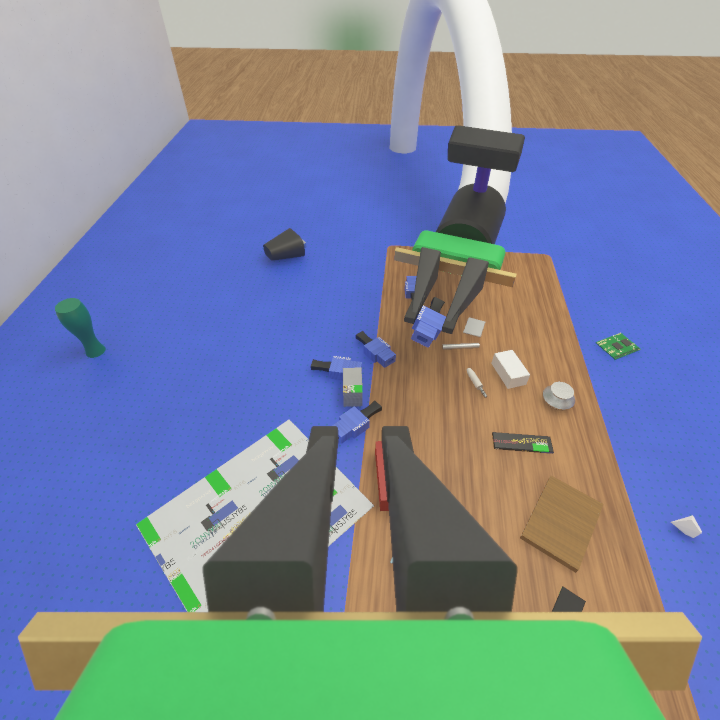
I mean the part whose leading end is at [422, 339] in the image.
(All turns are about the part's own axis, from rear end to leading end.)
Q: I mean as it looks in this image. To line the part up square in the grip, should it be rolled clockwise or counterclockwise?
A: Counterclockwise
